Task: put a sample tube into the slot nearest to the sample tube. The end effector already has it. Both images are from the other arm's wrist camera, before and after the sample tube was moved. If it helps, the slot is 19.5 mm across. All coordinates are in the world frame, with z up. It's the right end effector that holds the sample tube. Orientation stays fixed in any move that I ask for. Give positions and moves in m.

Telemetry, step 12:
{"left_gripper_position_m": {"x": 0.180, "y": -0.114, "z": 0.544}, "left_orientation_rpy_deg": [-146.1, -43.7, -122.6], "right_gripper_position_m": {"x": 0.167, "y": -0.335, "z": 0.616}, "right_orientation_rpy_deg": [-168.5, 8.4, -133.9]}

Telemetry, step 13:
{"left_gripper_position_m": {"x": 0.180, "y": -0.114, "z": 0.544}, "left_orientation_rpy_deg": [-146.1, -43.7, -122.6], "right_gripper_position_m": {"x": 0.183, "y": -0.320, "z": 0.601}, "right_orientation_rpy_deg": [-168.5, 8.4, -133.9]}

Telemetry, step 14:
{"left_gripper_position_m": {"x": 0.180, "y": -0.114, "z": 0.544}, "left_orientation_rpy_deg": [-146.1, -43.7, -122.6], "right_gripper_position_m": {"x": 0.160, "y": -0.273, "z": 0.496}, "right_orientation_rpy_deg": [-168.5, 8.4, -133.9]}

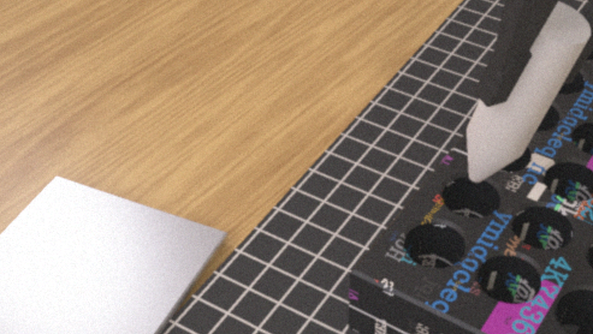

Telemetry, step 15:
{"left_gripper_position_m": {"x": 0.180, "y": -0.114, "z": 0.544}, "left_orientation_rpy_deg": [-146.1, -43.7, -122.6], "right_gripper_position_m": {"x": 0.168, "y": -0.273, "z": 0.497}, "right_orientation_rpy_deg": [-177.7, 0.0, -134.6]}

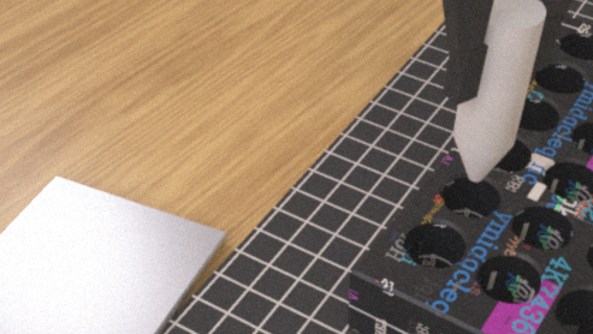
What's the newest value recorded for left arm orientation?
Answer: [-146.1, -43.7, -122.6]
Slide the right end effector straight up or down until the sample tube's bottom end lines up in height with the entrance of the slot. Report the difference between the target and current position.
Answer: {"x": 0.000, "y": 0.000, "z": -0.008}
